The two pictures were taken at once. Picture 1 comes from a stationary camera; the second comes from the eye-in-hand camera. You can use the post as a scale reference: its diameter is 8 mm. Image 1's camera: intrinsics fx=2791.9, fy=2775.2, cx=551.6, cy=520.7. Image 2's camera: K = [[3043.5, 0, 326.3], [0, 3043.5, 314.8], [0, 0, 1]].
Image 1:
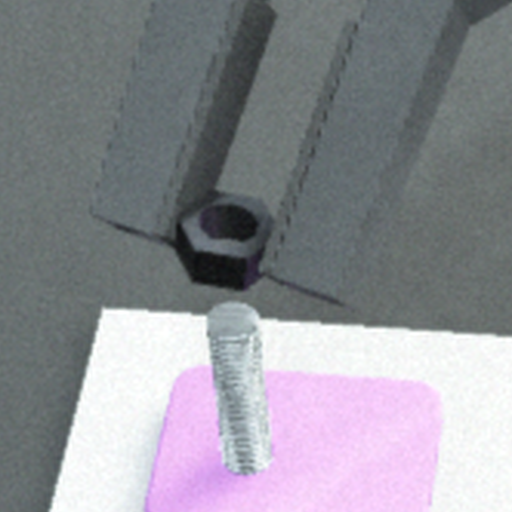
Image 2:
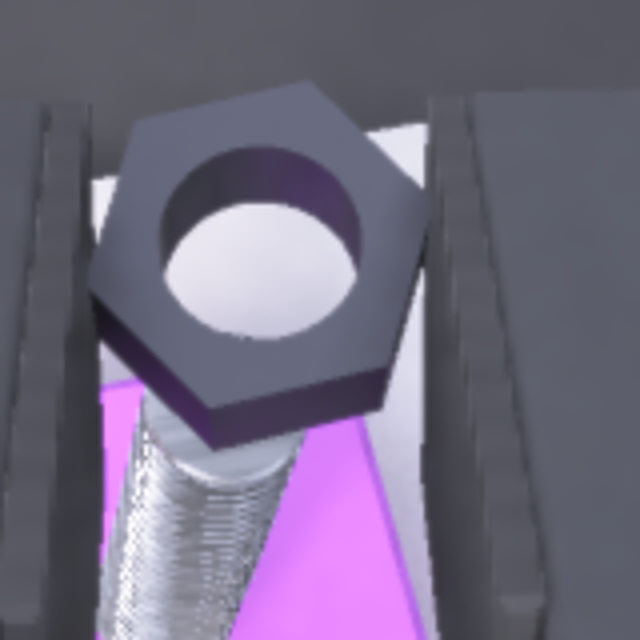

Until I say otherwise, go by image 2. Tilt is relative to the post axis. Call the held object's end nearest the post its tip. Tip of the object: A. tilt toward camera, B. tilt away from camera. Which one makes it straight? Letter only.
A
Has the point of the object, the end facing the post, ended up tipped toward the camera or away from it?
Away from it
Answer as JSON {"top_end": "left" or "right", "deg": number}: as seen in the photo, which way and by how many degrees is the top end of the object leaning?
{"top_end": "left", "deg": 5.5}
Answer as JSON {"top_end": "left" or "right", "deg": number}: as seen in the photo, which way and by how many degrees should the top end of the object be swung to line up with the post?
{"top_end": "right", "deg": 5.5}
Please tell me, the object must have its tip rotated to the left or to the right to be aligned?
To the left.
